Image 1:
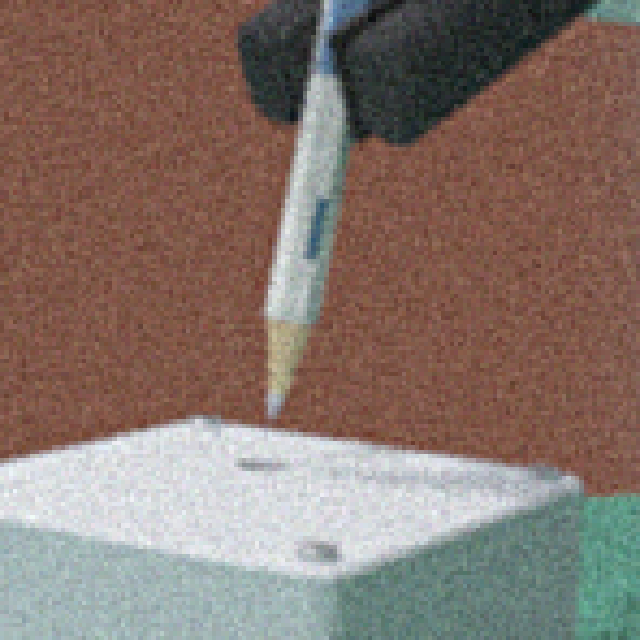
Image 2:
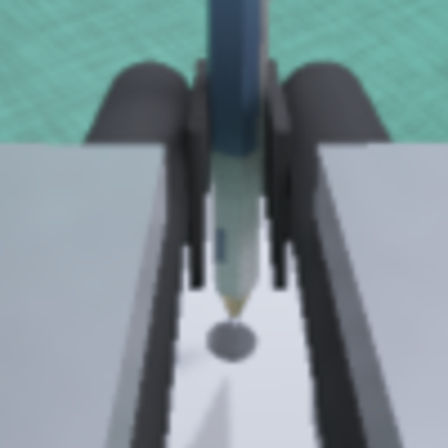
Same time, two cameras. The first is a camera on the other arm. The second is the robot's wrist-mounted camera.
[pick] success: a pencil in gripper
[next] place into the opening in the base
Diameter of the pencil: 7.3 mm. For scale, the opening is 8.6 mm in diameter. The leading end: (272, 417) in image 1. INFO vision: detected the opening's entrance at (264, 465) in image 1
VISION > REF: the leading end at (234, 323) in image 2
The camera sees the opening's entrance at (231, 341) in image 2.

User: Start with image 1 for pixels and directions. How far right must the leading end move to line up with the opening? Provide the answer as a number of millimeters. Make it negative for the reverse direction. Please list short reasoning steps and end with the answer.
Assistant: Leading end at (272, 417), opening at (264, 465)
Gap along the axis ≈ 6.7 mm
Pushed straight in, it lands at (270, 464)
Its miss has a component of 6.0 px right
Scale that way ≈ 7.11 px/mm
Offset = 6.0 / 7.11 = 0.8 mm
=> -0.8
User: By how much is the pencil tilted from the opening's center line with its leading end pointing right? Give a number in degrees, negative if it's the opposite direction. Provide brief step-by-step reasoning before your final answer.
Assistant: Leading end at (272, 417)
30 mm back along its center line: (312, 208)
If it were straight, that would be at (280, 204)
The difference has a component of 32.5 px right
At about 7.19 px/mm, that's 32.5 / 7.19 = 4.5 mm
Its tail end leans asin(4.5 / 30) = 9° that way, so its leading end points left
=> -9
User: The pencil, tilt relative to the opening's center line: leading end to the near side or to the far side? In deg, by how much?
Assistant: Near side, 2°
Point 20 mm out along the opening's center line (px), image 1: (270, 324)
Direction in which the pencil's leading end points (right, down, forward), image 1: [-0.19, 0.98, 0.08]
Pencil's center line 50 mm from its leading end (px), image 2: (236, 127)
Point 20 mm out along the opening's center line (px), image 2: (243, 266)
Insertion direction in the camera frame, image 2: [-0.09, 0.82, 0.57]
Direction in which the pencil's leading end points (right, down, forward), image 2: [0.00, 0.75, 0.67]
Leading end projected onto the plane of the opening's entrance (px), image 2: (230, 346)
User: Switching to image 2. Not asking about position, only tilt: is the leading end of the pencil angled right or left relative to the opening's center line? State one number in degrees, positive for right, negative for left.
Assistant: 4
